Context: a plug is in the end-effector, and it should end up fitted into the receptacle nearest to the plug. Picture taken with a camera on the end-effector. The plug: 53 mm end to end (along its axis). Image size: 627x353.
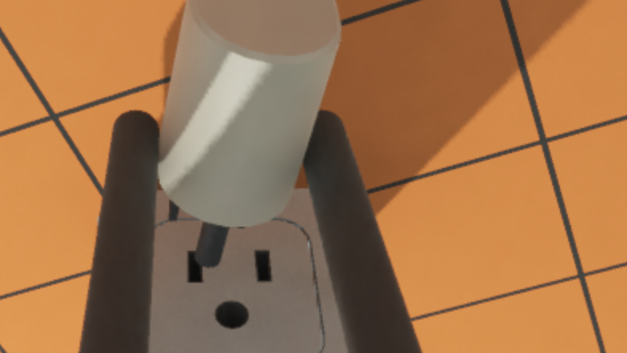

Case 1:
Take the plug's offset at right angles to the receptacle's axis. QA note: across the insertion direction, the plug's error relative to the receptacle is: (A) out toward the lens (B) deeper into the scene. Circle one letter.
B

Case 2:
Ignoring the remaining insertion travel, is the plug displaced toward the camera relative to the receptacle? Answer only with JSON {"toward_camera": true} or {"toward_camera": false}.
{"toward_camera": false}

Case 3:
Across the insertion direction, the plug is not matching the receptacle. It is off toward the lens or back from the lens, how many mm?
Back from the lens, 5.7 mm.

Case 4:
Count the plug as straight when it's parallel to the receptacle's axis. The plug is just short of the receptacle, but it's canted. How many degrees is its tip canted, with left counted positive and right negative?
+9.2°

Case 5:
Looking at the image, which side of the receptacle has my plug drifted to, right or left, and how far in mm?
Left, 4.6 mm

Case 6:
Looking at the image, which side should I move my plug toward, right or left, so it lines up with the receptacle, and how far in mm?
Right, 4.6 mm
